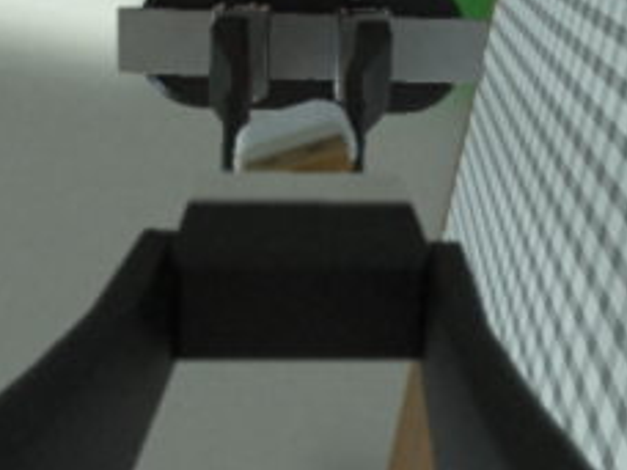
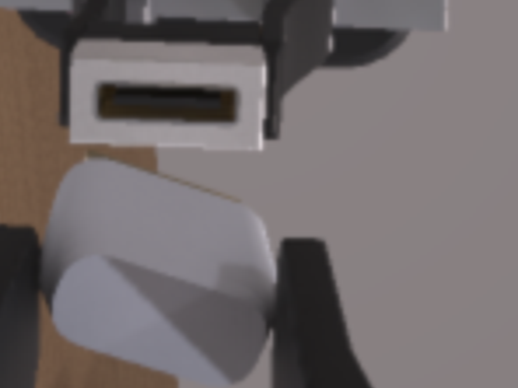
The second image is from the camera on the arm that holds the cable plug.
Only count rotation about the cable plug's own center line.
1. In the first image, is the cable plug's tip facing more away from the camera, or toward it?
Toward
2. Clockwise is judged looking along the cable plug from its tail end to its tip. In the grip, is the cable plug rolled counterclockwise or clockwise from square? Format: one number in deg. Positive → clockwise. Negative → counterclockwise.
+18.1
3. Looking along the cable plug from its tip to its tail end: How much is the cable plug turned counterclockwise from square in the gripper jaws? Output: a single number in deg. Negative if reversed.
+18.1
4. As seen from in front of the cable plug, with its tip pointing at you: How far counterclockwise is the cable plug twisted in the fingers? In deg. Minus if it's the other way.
+18.1
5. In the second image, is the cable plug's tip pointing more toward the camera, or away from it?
Away
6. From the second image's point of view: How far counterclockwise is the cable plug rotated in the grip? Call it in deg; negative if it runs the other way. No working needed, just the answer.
-18.1
